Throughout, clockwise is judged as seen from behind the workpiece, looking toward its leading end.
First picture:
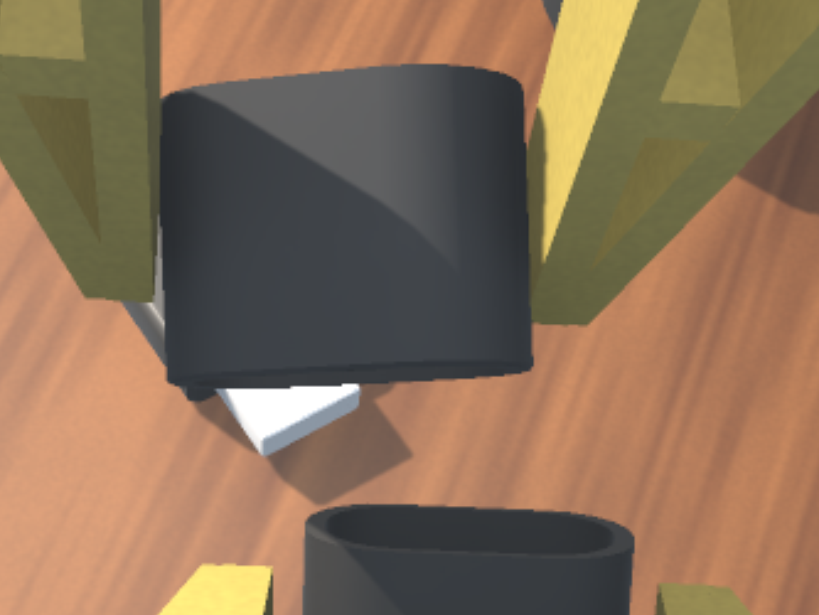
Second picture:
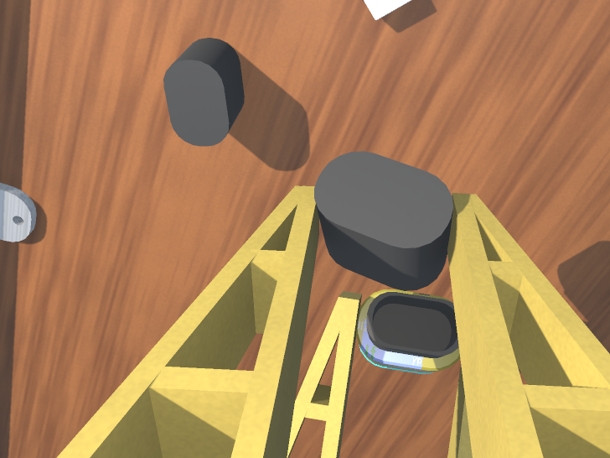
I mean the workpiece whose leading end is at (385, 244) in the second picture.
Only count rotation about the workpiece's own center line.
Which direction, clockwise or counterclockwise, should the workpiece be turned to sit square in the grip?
counterclockwise

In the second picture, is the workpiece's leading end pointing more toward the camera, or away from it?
away

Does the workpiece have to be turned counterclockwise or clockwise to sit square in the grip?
counterclockwise
